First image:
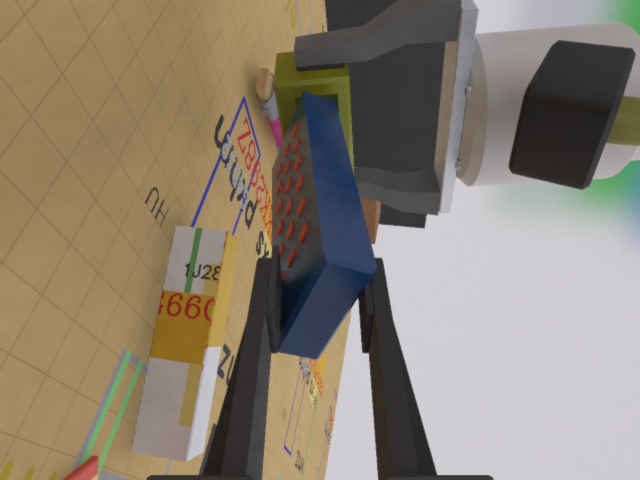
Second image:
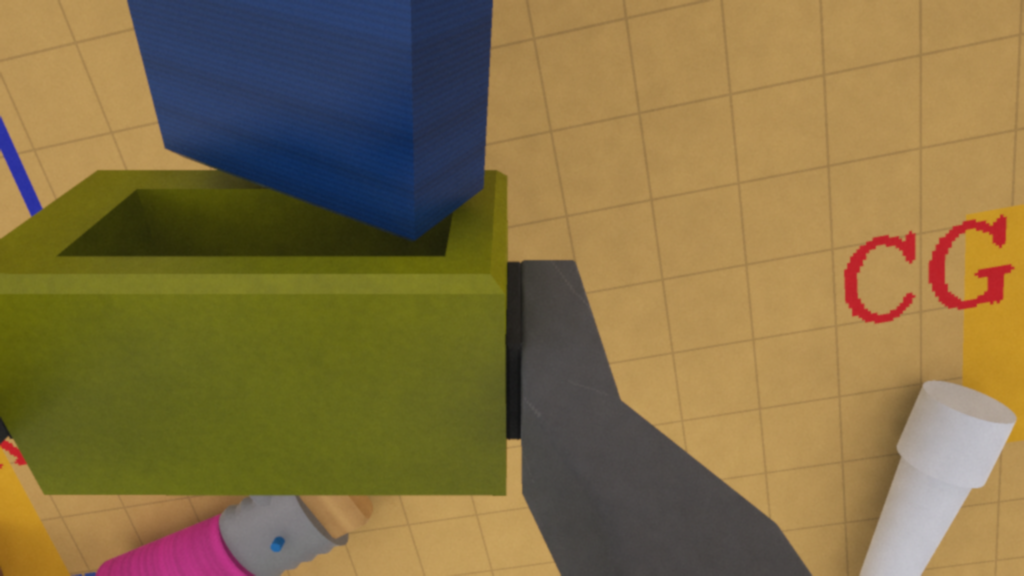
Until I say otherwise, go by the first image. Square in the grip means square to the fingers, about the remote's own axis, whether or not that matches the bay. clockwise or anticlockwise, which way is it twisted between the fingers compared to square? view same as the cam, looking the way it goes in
clockwise
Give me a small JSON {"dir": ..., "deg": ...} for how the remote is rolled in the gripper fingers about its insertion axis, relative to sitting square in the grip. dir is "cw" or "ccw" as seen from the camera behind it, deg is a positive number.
{"dir": "cw", "deg": 22}
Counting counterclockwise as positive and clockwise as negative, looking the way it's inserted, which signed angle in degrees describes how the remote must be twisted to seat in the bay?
28°
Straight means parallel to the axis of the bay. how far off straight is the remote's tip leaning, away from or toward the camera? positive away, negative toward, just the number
+5°
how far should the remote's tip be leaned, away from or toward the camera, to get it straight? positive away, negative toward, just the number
-5°
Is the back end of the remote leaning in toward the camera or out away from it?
toward
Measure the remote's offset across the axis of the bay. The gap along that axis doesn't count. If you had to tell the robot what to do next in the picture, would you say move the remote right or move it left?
I'd say move it right.
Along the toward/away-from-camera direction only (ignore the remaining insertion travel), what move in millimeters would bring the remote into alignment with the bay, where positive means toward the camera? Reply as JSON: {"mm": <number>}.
{"mm": -2.9}
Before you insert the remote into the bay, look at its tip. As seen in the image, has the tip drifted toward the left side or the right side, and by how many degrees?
The left side, 4 degrees
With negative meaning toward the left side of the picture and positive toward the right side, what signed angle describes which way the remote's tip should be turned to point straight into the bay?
+4°
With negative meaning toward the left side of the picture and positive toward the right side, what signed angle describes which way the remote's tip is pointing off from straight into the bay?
-4°
